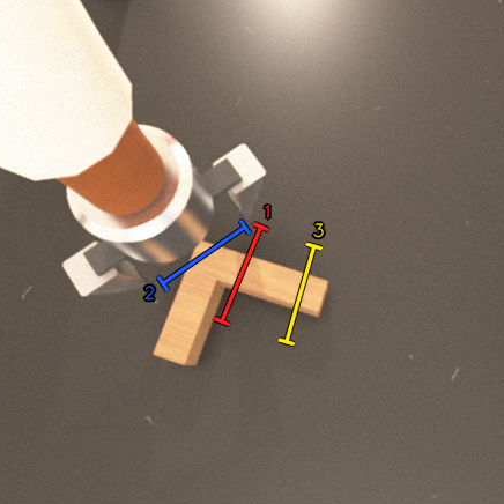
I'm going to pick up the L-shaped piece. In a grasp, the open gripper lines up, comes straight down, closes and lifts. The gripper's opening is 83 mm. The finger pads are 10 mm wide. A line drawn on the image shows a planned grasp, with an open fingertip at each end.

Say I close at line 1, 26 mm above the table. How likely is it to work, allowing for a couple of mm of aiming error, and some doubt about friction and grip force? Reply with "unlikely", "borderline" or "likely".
likely
